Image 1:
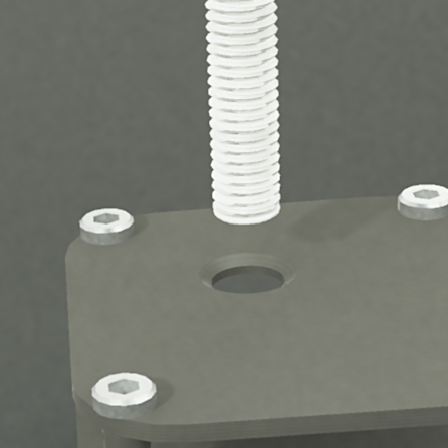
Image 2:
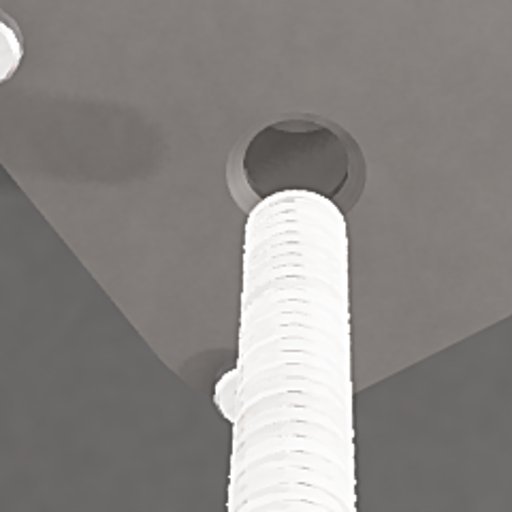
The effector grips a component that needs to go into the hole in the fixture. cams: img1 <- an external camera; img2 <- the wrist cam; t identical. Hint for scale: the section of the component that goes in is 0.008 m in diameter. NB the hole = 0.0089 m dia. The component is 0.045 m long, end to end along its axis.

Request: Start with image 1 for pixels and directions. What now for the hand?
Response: It's lined up and straight, so guide it straight in.

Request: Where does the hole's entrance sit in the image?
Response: (247, 272)

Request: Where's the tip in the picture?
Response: (246, 212)

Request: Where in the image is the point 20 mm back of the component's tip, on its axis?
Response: (242, 50)

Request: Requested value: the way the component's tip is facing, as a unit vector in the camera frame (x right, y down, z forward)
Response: [0.08, 0.89, 0.46]

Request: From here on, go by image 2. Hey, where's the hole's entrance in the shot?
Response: (296, 172)

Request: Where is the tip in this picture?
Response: (296, 230)

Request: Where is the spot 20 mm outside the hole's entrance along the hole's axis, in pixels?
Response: (292, 337)

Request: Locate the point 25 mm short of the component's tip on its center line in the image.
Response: (292, 472)

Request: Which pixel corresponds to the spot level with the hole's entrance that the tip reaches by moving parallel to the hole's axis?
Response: (297, 171)

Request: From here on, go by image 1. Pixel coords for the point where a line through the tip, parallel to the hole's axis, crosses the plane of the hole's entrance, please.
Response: (248, 272)
